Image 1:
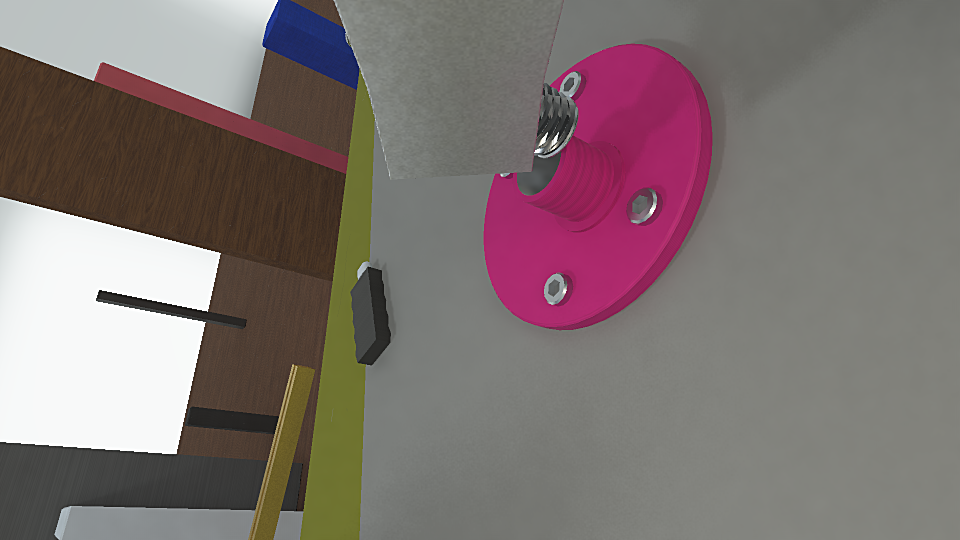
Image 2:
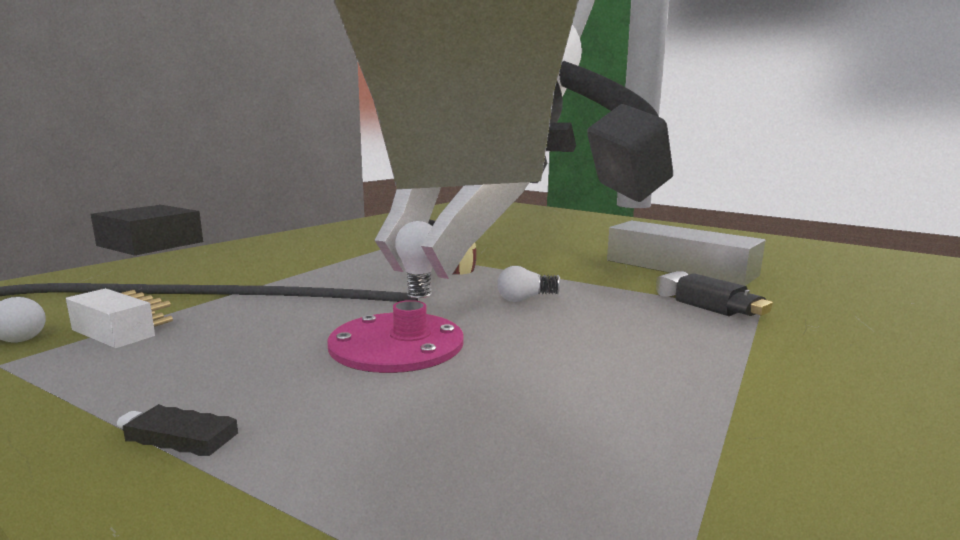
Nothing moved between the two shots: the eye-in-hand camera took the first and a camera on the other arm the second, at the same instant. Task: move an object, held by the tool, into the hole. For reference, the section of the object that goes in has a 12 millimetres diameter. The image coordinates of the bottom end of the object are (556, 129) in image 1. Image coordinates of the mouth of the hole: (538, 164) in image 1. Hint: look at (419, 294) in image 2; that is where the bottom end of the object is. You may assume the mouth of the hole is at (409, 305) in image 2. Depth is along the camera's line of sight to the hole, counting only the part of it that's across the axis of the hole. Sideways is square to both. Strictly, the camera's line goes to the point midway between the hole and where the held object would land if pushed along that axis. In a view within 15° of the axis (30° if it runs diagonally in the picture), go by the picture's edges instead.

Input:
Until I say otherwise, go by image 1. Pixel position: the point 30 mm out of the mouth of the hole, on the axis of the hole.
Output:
(404, 101)

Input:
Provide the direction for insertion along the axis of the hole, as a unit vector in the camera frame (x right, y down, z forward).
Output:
[0.81, 0.25, 0.53]

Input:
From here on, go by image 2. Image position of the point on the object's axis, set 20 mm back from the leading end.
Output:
(418, 254)

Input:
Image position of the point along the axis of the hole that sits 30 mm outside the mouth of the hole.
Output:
(408, 243)

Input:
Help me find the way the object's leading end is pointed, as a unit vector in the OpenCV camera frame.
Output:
[0.00, 0.97, 0.25]

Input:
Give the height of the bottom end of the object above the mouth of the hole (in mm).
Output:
2.9

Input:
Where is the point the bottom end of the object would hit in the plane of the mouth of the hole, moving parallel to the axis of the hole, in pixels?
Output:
(419, 300)

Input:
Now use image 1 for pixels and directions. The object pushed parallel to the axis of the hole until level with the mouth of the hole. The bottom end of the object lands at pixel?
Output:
(568, 135)

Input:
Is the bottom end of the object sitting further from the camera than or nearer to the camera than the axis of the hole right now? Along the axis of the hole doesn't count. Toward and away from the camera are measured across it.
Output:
Nearer

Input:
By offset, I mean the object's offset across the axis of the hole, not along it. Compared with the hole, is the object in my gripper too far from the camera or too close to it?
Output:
It's too close to the camera.

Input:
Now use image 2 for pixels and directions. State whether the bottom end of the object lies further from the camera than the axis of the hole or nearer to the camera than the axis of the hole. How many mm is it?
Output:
7.2 mm further

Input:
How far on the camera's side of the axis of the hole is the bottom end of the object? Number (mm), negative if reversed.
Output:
-7.2

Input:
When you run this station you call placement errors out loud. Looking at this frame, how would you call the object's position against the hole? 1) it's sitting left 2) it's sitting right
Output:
2

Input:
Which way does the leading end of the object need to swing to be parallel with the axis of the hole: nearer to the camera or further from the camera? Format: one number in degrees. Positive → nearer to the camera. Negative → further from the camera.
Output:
-1
